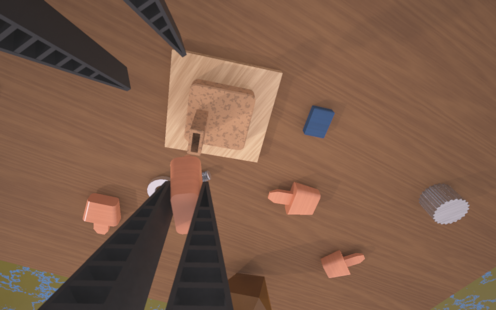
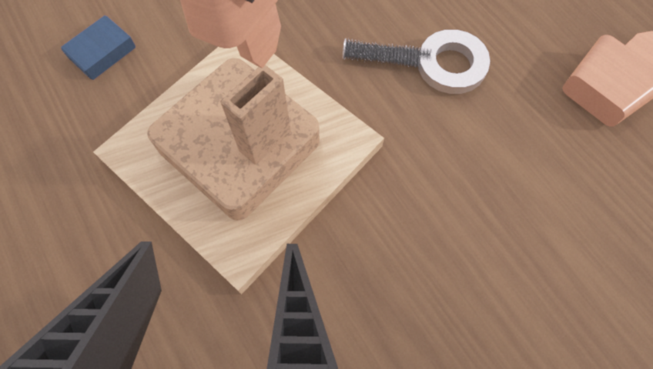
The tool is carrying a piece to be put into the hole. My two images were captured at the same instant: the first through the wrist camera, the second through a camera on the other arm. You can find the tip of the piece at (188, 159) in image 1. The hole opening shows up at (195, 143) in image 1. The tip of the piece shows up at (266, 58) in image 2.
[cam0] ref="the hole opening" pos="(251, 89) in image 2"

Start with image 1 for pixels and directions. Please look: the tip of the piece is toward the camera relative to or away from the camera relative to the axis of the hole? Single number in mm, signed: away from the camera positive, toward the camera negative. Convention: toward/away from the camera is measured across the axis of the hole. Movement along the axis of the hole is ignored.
5.4
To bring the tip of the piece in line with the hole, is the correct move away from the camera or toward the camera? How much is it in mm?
5.4 mm toward
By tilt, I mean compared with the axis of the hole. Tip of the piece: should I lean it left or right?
Right.
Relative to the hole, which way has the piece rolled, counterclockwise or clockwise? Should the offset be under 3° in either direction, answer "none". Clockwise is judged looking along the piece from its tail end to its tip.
Counterclockwise
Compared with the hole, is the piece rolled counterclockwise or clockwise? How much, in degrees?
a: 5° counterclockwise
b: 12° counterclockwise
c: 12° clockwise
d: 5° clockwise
b
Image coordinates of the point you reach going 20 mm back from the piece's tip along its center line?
(187, 182)
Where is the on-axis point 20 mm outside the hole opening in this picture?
(190, 162)
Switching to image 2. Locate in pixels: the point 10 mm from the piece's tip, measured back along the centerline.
(256, 28)
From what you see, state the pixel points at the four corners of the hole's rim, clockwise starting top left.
(229, 100), (262, 70), (274, 78), (240, 109)
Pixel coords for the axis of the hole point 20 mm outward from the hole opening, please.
(239, 39)
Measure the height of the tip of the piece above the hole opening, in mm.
9.6
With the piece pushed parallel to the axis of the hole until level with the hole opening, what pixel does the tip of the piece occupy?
(270, 80)
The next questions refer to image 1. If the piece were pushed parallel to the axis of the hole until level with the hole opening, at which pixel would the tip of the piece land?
(191, 150)
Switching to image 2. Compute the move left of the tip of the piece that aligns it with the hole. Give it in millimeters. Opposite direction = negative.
5.2
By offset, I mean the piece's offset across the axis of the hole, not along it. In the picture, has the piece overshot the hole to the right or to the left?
It has overshot to the right.
